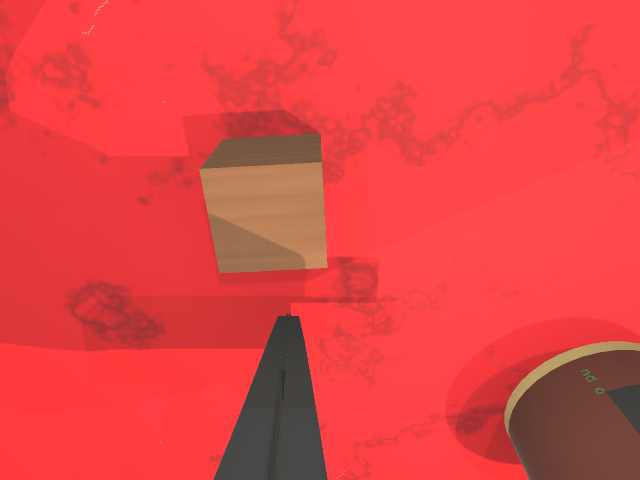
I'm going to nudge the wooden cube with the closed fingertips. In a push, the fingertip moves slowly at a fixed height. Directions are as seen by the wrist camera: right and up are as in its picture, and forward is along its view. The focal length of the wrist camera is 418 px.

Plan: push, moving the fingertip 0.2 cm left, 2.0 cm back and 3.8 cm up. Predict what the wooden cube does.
It slides along with almost no turn.

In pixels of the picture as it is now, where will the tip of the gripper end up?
(277, 223)

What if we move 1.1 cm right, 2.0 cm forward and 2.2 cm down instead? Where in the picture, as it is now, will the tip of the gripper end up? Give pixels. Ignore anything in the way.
(319, 371)

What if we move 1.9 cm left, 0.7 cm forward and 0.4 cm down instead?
(241, 336)

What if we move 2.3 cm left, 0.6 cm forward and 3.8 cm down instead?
(231, 426)

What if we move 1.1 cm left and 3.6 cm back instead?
(241, 357)
